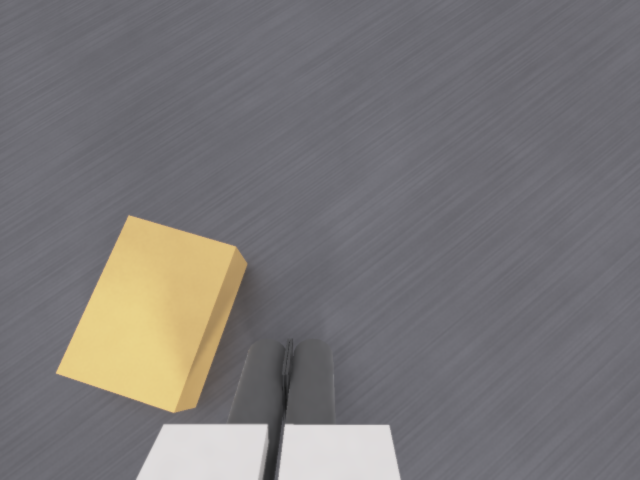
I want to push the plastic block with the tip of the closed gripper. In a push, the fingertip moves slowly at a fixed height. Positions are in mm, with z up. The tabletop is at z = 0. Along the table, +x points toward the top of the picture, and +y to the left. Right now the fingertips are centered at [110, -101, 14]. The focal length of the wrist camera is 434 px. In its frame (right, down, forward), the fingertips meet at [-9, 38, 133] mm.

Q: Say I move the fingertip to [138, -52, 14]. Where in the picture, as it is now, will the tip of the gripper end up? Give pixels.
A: [141, 277]

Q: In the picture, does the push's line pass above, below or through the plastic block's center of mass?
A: Above it

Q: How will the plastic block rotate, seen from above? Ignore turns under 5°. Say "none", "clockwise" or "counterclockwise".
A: counterclockwise
